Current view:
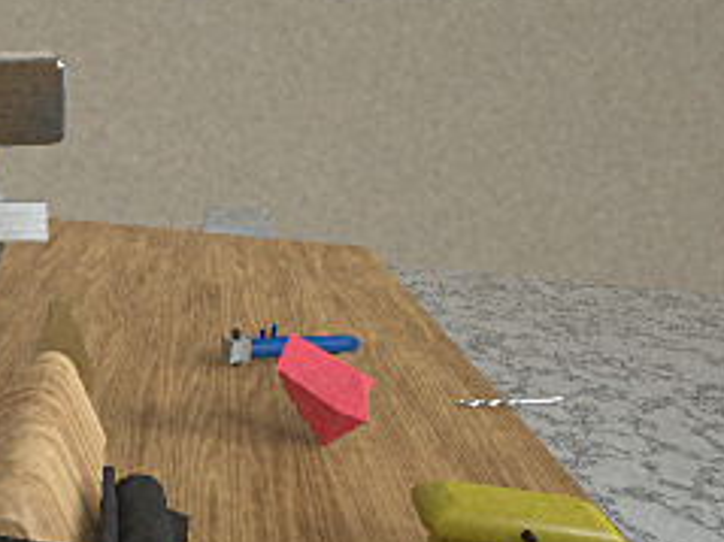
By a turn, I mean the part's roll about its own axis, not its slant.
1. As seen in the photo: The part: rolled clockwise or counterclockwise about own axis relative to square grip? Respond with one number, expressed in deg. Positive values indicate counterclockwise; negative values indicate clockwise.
28
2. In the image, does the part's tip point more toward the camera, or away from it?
Away
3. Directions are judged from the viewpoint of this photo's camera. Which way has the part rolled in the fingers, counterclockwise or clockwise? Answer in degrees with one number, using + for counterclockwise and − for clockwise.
28
